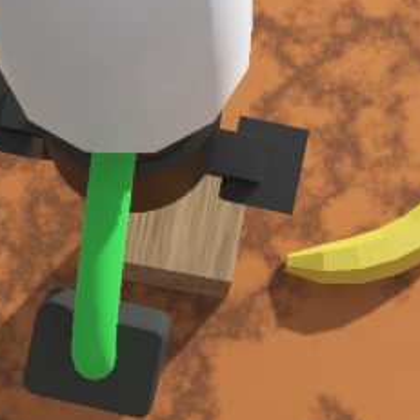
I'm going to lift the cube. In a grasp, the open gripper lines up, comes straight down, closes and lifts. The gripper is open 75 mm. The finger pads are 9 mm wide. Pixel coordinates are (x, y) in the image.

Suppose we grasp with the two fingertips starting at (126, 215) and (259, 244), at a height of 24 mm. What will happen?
It's held firmly, and lifts cleanly.
